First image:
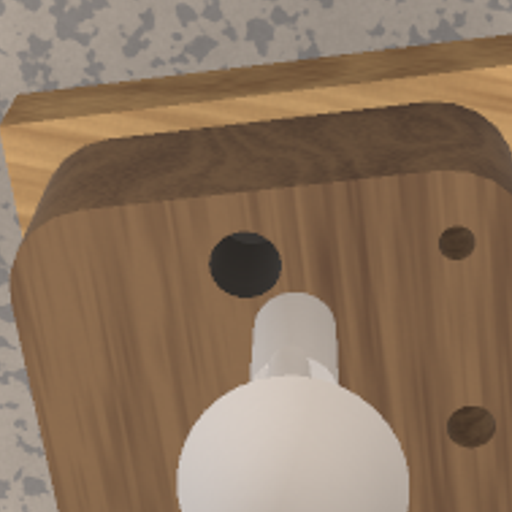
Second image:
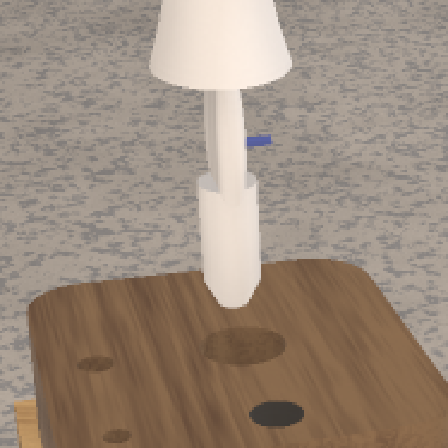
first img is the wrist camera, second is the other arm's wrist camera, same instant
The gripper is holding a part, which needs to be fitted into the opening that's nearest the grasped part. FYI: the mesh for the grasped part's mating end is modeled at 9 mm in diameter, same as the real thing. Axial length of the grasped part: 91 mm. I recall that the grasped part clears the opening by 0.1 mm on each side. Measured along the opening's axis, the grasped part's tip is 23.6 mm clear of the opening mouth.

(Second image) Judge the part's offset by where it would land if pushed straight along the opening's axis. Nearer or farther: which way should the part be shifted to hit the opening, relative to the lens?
Farther
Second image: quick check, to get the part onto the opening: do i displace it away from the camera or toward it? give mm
away from the camera, 5.2 mm
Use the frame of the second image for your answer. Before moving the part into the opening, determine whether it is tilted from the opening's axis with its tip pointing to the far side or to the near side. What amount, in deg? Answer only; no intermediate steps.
Far side, 3°
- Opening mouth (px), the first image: [245, 265]
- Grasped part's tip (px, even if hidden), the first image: [295, 314]
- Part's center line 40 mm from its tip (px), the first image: [292, 497]
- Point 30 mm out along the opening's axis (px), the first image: [231, 378]
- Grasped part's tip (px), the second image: [233, 300]
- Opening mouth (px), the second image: [277, 414]
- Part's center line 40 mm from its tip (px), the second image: [220, 55]
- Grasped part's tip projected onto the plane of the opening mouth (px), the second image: [238, 431]
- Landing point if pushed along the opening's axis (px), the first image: [299, 231]
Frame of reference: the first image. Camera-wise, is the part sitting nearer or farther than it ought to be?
nearer
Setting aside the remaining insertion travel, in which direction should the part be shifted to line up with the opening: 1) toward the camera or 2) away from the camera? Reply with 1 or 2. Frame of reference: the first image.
2
